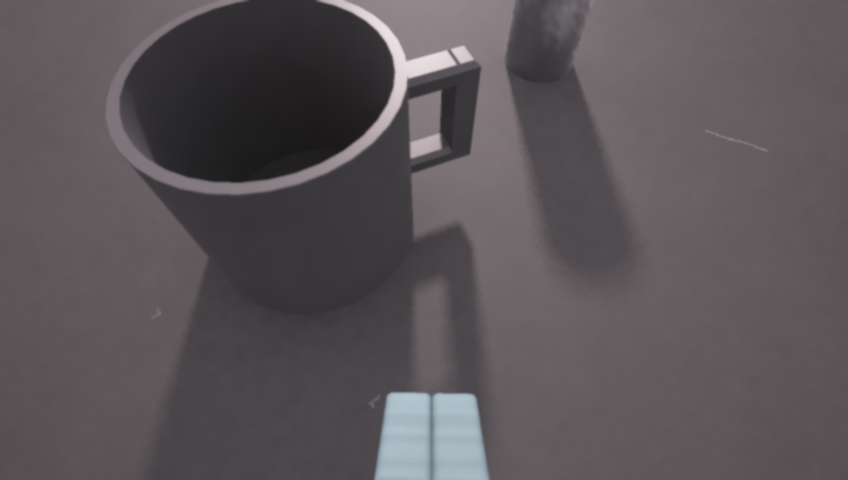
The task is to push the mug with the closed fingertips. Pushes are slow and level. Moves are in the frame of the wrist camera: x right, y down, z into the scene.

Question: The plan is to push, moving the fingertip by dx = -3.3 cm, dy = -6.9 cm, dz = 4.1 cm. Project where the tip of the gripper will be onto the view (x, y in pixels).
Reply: (320, 159)

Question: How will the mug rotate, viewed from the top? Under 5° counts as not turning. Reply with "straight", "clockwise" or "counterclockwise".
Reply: straight
